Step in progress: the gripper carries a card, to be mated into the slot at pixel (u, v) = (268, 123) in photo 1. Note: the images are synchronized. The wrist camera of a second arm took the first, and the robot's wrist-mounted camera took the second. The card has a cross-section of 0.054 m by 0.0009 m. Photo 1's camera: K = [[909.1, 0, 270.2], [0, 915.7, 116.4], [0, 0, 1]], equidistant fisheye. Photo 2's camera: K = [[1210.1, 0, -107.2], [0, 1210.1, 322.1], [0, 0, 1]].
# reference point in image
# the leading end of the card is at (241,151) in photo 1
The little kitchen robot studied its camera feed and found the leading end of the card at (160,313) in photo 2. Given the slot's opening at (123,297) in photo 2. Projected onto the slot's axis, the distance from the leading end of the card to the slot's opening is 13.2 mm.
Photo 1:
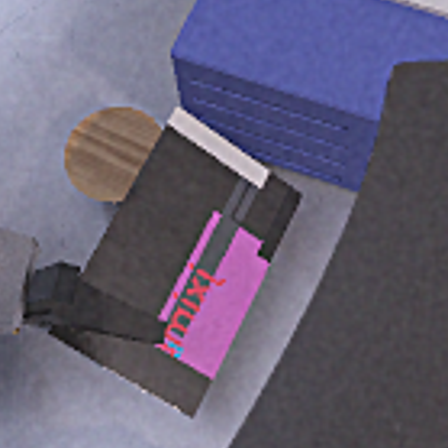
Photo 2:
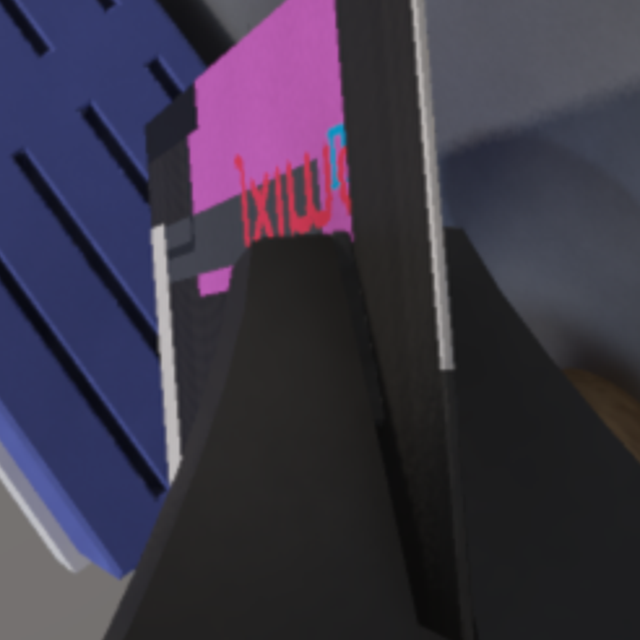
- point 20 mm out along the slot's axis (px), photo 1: (247,172)
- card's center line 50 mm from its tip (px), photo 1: (174,278)
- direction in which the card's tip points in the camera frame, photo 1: [0.42, -0.79, 0.45]
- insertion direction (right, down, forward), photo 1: [0.35, -0.82, 0.45]
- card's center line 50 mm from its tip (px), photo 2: (275,294)
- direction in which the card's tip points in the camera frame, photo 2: [-0.01, 0.03, 1.00]
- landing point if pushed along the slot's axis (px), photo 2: (143,322)
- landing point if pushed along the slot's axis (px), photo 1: (255,119)

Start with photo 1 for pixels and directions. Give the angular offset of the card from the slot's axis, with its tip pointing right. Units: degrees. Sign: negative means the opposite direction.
4

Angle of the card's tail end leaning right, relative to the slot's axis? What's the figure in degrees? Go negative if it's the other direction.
-4

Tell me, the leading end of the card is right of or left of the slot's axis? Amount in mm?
left, 4.7 mm

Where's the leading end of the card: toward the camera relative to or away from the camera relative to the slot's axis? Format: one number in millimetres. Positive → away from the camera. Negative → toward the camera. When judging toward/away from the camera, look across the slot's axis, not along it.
1.2

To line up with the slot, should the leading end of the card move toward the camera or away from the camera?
toward

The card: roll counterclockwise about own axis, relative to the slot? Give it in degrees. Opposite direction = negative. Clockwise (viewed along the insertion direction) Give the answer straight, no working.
-31

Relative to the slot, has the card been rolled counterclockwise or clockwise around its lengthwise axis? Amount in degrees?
clockwise, 31°

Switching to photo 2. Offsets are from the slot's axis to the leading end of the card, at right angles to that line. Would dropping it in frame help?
No

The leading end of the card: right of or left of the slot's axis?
right

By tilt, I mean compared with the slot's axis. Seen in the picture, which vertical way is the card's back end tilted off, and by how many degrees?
Down, 4°

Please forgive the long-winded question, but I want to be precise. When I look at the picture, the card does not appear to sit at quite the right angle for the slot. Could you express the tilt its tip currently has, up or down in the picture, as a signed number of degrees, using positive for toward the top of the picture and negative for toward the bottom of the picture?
+4°
